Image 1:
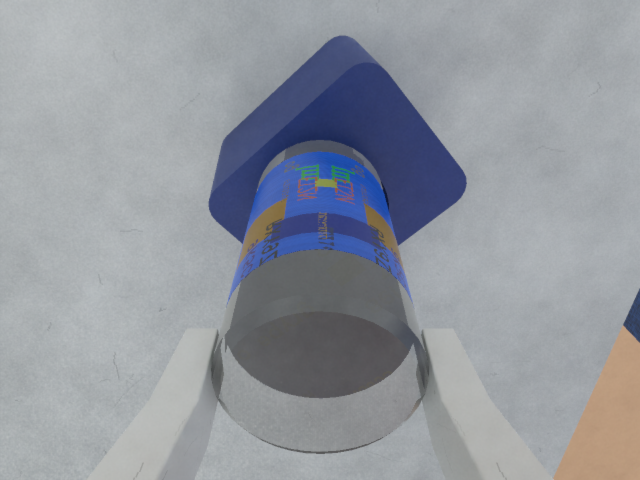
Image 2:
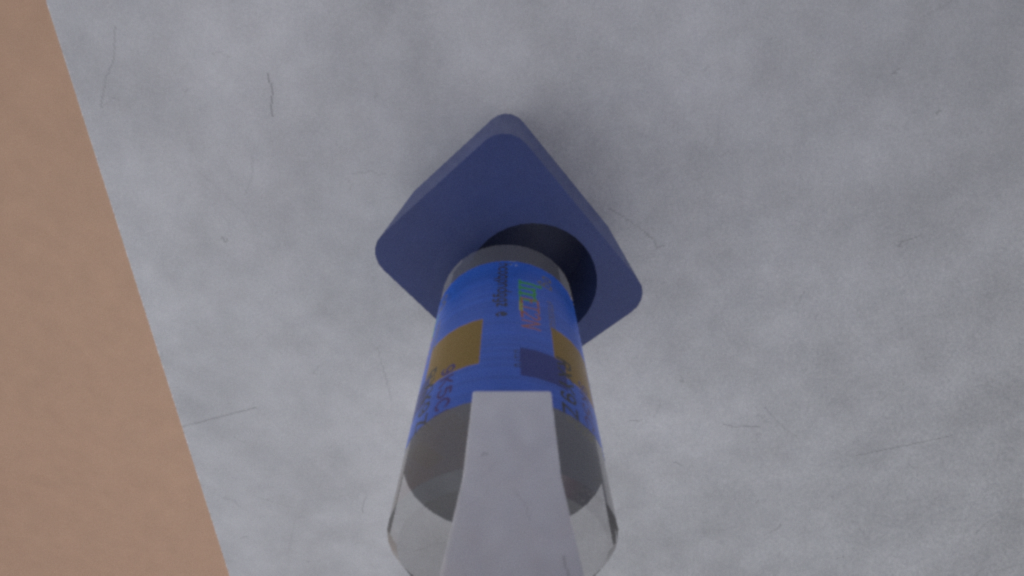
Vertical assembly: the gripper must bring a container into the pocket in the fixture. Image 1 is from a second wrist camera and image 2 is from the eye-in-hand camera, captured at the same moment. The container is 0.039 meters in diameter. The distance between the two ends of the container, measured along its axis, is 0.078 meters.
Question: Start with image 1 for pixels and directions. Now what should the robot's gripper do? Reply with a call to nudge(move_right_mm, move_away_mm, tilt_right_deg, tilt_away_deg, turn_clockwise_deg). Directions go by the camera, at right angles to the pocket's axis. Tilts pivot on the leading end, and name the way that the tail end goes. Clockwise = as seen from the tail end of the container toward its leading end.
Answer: nudge(1.4, 8.2, 5, 1, 0)
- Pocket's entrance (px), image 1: (328, 214)
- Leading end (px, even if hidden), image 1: (320, 197)
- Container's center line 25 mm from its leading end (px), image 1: (320, 237)
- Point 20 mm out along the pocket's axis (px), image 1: (335, 245)
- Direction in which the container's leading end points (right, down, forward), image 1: [0.00, -0.50, 0.86]
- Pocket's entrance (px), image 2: (531, 285)
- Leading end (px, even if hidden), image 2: (506, 299)
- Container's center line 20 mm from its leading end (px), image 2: (506, 338)
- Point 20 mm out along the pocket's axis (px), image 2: (534, 316)
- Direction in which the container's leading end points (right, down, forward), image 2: [0.00, -0.52, 0.86]
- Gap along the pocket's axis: 3.6 mm
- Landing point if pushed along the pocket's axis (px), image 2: (507, 294)
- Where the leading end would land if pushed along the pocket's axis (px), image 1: (318, 193)
